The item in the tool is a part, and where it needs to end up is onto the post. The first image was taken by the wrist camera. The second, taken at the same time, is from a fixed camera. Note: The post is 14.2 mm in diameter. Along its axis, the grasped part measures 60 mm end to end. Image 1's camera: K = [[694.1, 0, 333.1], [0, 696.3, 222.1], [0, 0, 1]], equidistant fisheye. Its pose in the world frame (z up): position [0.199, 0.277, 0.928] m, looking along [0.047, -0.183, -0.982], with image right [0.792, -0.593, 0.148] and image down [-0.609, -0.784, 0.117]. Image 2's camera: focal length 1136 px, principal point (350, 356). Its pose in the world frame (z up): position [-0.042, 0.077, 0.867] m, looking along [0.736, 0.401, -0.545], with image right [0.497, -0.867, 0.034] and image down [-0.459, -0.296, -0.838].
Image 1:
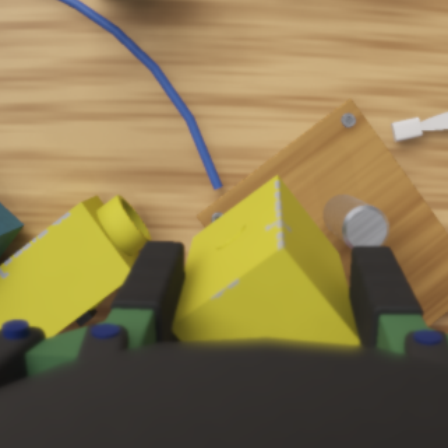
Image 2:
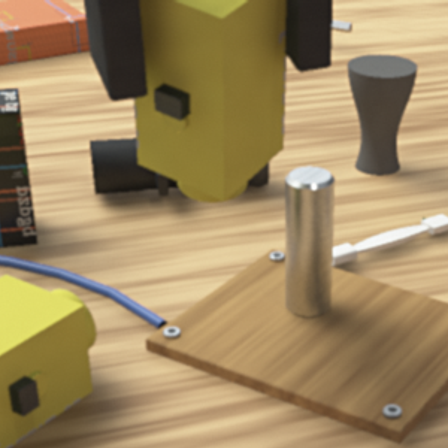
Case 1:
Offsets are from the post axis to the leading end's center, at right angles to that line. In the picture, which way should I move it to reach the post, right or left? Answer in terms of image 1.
right

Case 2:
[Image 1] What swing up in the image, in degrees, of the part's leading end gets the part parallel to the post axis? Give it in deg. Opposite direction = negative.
-12

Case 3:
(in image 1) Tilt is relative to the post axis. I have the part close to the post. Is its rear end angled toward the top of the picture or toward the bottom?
Bottom

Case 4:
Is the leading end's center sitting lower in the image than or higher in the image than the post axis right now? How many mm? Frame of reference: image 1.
0.4 mm lower

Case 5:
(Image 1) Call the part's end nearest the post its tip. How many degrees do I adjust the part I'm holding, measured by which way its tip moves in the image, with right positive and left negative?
-3°

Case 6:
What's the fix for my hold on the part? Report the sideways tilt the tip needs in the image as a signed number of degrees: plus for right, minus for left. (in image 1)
-3°
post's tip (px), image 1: (366, 230)
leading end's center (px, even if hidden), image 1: (266, 234)
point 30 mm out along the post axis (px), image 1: (390, 245)
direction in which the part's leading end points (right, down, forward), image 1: [-0.09, -0.33, 0.94]
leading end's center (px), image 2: (212, 182)
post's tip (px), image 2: (310, 175)
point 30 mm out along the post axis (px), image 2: (312, 72)
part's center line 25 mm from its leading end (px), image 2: (211, 104)
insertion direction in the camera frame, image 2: [-0.03, 0.84, 0.55]
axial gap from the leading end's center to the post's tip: 2.3 mm
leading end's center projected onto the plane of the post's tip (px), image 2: (212, 189)
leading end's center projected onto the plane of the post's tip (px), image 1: (265, 233)

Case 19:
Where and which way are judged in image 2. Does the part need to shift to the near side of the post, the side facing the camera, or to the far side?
far

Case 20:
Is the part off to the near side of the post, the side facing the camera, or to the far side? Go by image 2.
near
